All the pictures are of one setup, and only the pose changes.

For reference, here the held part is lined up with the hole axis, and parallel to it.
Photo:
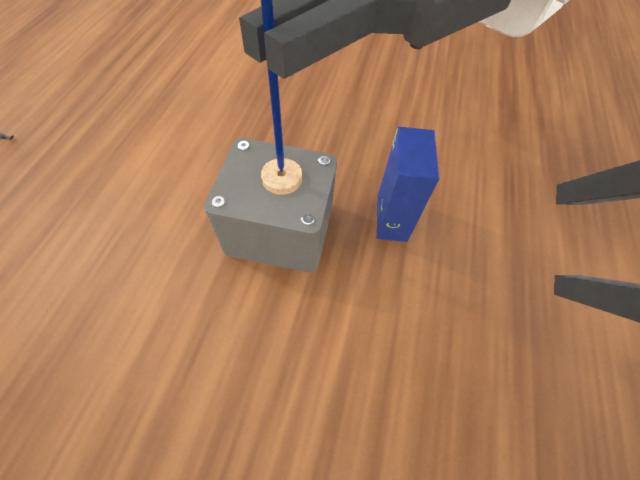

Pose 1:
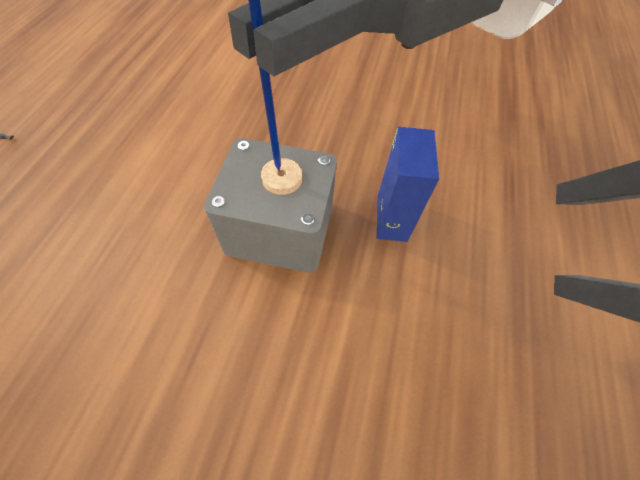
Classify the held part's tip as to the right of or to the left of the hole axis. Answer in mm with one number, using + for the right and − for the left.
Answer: -1.0
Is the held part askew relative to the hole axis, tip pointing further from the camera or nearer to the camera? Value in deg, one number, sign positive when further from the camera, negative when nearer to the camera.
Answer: -1
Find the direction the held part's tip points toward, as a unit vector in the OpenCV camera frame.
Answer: [0.00, 0.51, 0.86]
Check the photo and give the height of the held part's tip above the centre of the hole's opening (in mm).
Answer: 1.2 mm

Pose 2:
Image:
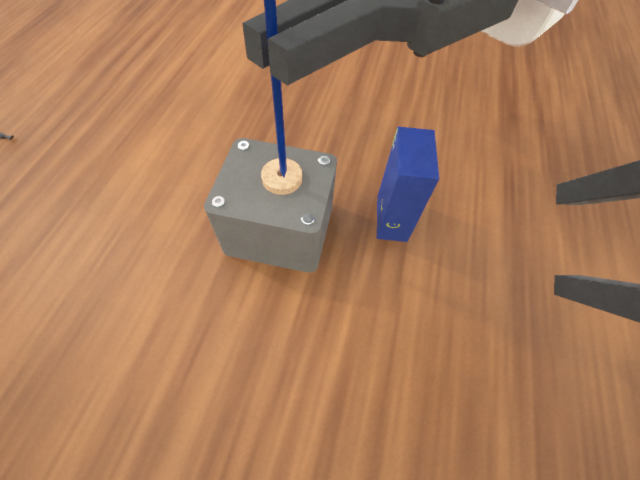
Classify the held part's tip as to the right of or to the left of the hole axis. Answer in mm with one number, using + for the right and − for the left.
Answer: 0.8
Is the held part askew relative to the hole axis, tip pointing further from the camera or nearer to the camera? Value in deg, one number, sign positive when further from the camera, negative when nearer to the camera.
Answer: 0
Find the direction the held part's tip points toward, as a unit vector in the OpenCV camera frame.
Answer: [-0.04, 0.50, 0.86]
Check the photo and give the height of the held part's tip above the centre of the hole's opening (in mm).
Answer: 0.2 mm
